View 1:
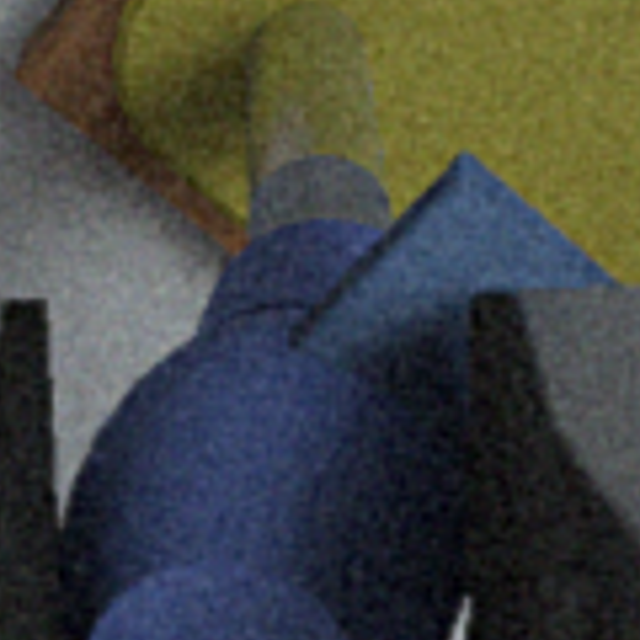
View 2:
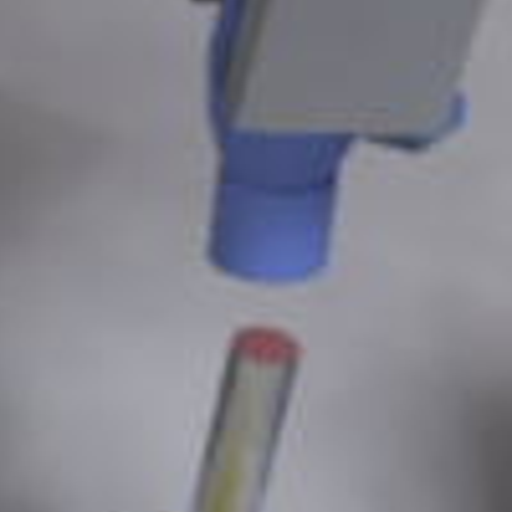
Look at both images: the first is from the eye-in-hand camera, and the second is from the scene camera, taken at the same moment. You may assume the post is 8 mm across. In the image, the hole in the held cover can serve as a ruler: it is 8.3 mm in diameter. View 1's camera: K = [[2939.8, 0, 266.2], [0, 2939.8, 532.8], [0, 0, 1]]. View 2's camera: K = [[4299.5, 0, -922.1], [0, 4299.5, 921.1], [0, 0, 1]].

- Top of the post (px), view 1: (320, 224)
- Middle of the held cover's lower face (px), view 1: (331, 337)
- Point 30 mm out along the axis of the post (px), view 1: (336, 422)
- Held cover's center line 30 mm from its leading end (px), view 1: (246, 612)
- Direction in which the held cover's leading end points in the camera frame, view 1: [0.14, -0.45, 0.88]
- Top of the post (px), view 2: (266, 345)
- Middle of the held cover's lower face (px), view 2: (266, 259)
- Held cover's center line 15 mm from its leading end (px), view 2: (282, 136)
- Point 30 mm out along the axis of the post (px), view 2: (321, 119)
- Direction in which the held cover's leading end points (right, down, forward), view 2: [0.04, 0.83, 0.55]
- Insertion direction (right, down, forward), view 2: [-0.02, 0.74, 0.67]
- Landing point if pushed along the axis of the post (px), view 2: (245, 346)
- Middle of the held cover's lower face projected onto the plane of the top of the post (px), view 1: (325, 266)
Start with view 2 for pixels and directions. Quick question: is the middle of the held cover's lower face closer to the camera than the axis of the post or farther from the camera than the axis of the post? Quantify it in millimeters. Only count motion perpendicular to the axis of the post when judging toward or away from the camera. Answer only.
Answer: Closer, 1.0 mm
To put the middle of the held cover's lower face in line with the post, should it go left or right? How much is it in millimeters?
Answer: Right, 2.2 mm
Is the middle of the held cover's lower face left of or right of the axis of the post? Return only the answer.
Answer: Left
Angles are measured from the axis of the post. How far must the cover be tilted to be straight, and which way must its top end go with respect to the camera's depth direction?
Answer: 7 degrees, top end toward the camera
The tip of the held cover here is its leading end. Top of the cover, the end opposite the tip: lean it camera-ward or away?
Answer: Camera-ward
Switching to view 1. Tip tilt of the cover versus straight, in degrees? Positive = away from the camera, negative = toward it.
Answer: -3°
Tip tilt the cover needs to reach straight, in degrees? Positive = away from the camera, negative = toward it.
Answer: +3°
